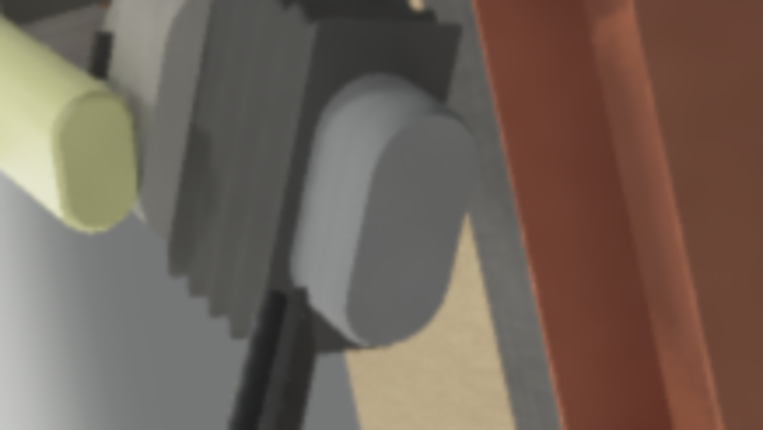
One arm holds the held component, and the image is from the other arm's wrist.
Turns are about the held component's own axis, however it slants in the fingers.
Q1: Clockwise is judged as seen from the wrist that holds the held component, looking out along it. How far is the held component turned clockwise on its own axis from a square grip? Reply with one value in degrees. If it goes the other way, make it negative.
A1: -17
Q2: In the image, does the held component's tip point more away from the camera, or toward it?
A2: Toward
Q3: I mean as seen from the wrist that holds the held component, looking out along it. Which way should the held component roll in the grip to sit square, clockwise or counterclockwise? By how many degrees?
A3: 17° clockwise
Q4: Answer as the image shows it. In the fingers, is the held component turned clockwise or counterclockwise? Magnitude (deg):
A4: 17° clockwise
